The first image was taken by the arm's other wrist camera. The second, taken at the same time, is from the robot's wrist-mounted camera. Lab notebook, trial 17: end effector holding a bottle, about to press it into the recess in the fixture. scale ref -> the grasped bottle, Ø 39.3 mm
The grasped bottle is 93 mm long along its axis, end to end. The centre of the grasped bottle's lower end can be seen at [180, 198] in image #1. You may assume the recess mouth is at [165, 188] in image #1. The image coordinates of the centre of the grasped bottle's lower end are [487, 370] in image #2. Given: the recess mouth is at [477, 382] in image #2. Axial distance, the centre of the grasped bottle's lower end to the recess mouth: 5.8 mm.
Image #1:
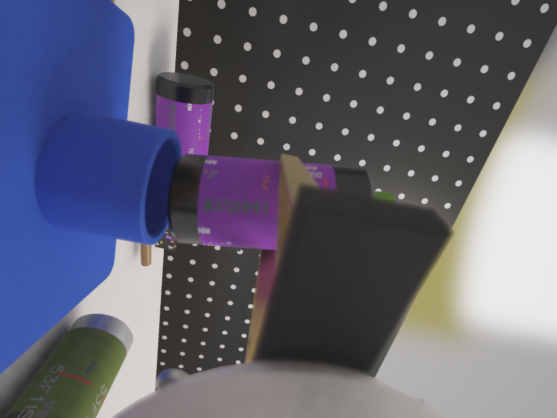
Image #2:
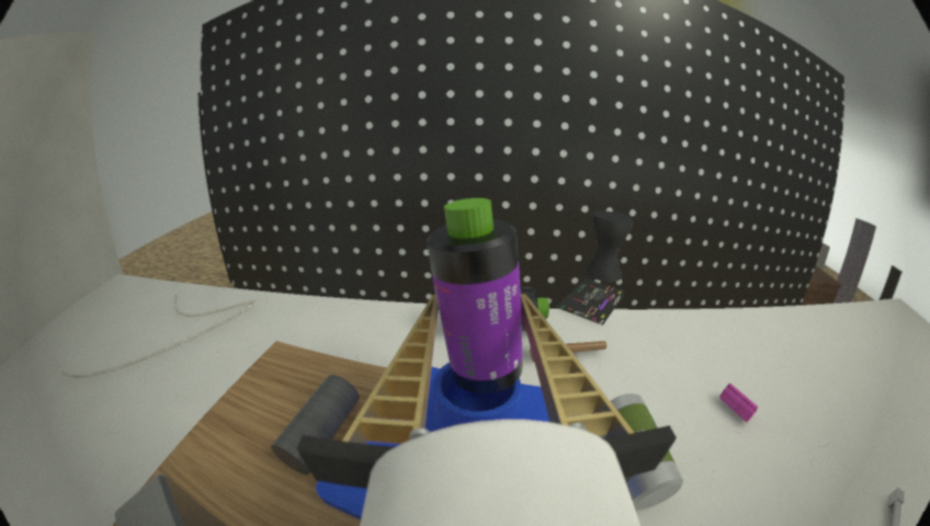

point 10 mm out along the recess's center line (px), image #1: [188, 192]
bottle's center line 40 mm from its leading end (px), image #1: [271, 204]
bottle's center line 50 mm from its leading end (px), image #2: [478, 292]
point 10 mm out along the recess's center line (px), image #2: [478, 369]
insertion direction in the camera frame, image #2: [0.00, 0.91, 0.42]
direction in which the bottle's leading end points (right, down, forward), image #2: [0.13, 0.91, 0.40]
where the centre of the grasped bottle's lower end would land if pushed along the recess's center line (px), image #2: [486, 378]
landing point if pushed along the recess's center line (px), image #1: [167, 195]
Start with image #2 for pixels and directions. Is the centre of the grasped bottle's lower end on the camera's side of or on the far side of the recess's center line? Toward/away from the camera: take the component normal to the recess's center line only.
far side
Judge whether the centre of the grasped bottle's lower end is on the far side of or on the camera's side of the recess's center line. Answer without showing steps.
far side
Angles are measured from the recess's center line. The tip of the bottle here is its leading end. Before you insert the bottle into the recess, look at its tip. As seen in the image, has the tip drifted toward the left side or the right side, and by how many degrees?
The right side, 7 degrees
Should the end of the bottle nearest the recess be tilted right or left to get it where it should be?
left
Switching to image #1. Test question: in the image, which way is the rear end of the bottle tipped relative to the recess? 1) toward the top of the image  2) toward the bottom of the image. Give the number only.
1
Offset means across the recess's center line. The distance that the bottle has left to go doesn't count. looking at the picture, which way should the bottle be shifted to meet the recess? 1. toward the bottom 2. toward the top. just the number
2
